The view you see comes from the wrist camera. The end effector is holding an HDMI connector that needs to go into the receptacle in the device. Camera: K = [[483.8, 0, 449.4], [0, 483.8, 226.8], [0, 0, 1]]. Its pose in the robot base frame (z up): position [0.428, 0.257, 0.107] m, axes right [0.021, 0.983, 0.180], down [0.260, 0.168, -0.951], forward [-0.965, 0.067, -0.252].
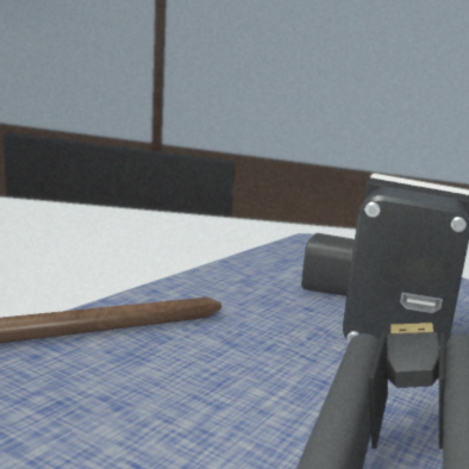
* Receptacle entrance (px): (420,303)
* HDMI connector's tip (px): (411,329)
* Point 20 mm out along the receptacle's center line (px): (418,326)
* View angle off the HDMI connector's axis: 30 deg
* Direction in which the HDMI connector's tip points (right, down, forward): [-0.10, -0.31, 0.95]
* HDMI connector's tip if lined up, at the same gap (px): (418,332)
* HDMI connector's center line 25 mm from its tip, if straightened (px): (407,368)
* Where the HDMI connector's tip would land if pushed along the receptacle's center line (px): (415,300)

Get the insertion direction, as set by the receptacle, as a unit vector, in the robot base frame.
[-1.00, 0.00, 0.00]

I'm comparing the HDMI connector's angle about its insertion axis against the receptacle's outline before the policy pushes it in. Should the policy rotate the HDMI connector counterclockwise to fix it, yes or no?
No.

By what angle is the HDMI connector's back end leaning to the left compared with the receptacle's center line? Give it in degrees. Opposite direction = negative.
-5

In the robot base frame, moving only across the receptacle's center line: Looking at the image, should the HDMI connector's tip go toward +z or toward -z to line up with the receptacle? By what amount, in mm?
-z, 0.7 mm

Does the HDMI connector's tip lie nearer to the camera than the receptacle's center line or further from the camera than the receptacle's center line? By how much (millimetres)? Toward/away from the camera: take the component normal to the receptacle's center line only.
Nearer, 0.8 mm

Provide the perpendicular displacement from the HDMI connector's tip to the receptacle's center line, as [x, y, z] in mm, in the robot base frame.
[0.0, 2.4, -0.7]

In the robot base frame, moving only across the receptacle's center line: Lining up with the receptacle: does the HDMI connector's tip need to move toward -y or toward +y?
+y

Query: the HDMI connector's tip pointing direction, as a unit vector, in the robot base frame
[-1.00, -0.09, 0.04]
